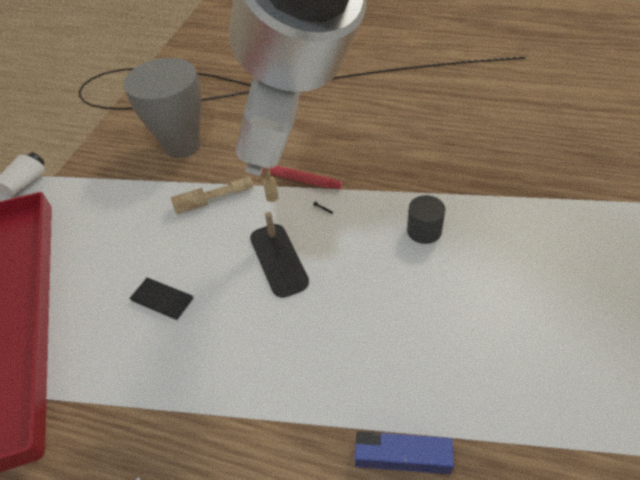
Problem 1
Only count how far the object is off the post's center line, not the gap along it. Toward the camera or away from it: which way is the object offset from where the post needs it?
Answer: Away
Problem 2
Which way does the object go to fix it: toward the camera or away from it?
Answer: Toward the camera, 3 mm.
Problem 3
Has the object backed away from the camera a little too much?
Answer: Yes
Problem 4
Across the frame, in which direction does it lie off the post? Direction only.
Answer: right
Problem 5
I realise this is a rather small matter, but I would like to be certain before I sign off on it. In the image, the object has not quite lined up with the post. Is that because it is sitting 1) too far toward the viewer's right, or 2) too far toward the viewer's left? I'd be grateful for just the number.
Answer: 1
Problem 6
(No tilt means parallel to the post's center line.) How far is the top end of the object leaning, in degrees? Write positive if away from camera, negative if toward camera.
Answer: +11°
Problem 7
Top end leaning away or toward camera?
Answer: away
